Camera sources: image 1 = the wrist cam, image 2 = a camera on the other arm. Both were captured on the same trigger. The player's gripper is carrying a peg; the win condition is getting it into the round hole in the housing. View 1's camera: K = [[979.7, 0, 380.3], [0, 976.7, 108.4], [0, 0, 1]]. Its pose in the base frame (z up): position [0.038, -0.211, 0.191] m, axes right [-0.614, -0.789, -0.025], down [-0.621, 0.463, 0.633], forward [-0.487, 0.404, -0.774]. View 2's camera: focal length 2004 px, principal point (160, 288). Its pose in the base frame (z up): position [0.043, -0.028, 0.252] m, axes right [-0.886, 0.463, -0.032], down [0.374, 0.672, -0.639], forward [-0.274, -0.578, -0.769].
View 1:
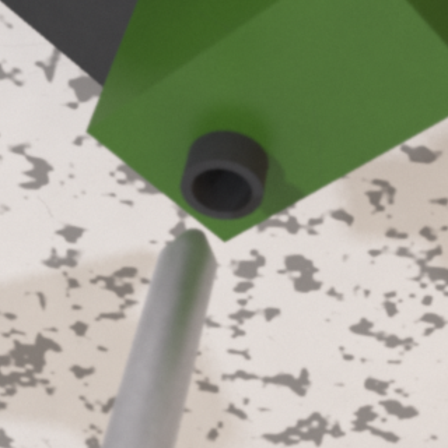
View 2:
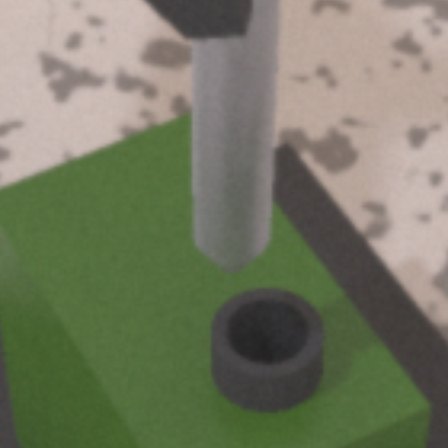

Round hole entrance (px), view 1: (221, 190)
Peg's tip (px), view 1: (195, 235)
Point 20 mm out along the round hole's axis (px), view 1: (196, 307)
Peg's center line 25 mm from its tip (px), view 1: (147, 412)
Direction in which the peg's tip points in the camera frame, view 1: [0.05, -0.65, 0.76]
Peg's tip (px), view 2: (231, 261)
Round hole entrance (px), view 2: (267, 331)
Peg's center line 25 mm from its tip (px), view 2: (234, 78)
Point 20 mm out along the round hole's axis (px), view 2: (269, 195)
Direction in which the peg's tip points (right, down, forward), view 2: [0.02, 0.61, 0.79]
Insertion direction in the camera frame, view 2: [0.03, 0.64, 0.77]
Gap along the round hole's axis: 11.5 mm
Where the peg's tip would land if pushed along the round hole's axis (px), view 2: (231, 336)
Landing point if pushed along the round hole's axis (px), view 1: (209, 172)

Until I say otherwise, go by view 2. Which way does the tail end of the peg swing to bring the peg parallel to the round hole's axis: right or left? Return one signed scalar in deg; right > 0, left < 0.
-1

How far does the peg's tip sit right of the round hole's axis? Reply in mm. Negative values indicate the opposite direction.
-3.5

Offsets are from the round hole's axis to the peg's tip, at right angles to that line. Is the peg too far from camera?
No

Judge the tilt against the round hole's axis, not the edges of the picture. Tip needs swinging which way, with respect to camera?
Toward the camera.

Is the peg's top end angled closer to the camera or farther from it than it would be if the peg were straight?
It's angled closer to the camera.
